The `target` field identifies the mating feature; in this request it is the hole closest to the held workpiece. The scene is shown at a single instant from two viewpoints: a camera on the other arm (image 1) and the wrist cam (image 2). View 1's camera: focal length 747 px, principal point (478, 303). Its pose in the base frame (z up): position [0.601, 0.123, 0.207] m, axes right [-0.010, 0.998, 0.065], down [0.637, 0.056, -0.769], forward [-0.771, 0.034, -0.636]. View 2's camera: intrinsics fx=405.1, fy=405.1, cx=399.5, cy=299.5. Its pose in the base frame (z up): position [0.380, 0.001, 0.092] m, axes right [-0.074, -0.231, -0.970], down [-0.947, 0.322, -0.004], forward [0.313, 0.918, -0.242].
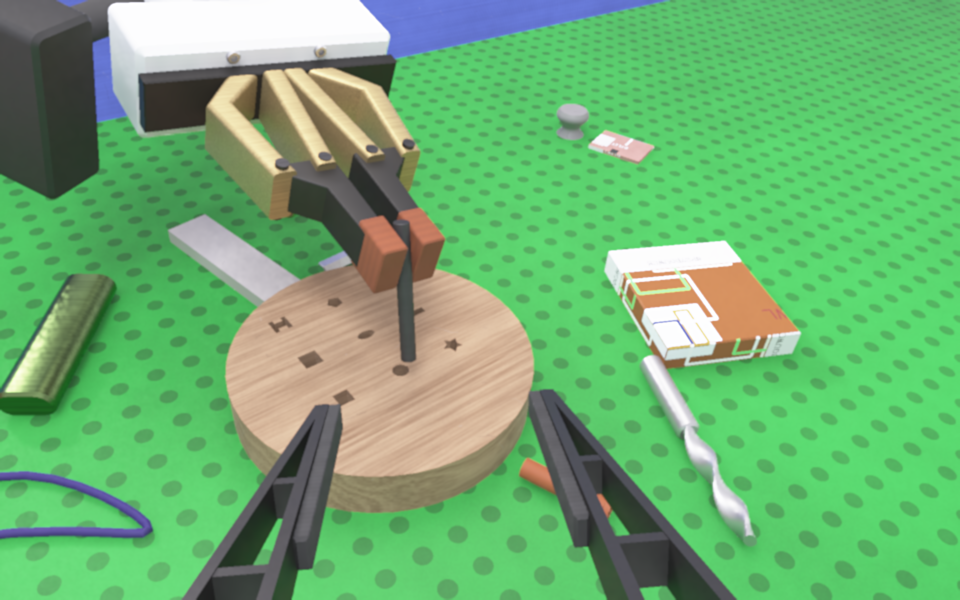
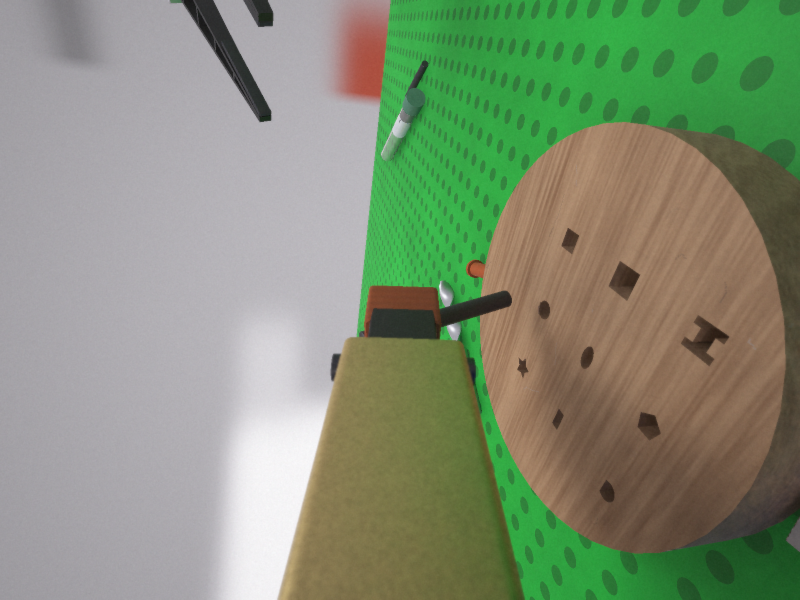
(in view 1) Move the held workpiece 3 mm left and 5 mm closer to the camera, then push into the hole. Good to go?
Not yet. That move goes the wrong way. Swing the held workpiece's tail end 3 deg right and 17 deg closer to the camera, pivoting on its tip. Shift the held workpiece 3 mm left and 5 mm farther from the camera. Then push it straight in.
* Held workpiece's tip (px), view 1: (408, 359)
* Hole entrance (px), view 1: (400, 370)
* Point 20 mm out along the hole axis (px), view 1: (400, 327)
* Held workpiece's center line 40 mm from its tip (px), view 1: (402, 247)
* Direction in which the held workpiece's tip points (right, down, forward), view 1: [0.01, 0.92, 0.40]
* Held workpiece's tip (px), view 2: (506, 298)
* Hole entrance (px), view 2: (544, 310)
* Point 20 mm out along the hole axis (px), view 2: (484, 310)
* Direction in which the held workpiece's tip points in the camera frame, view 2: [0.89, -0.24, 0.39]
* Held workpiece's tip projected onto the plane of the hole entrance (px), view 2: (535, 298)
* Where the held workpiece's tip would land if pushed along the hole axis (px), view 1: (408, 380)
